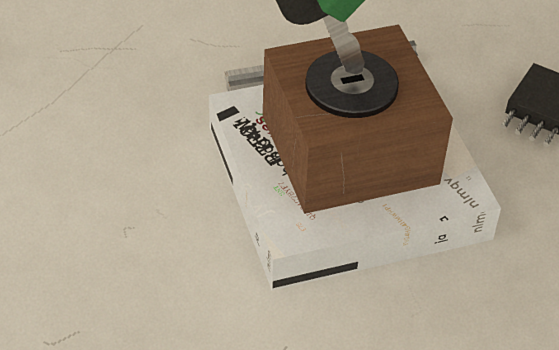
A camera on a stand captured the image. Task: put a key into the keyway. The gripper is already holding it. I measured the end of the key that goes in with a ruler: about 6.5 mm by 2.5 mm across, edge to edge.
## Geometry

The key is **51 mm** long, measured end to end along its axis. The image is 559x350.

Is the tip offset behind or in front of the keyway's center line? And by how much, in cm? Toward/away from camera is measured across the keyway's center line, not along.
in front, 0.04 cm
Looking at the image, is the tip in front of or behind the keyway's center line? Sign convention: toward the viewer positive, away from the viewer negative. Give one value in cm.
0.04
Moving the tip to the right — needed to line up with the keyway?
no
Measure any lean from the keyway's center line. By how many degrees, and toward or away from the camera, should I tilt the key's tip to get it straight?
8 degrees, toward the camera.
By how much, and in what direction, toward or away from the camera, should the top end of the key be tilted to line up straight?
8° away from the camera
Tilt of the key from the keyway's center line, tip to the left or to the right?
right
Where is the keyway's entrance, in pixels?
(352, 79)
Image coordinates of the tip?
(357, 70)
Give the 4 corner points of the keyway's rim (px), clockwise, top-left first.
(339, 78), (361, 74), (364, 80), (343, 84)
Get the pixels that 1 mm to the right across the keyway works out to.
3.4
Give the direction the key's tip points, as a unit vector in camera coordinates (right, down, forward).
[0.33, 0.57, 0.76]
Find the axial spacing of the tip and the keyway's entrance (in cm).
0.39 cm
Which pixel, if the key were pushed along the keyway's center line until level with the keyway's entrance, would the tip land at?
(356, 80)
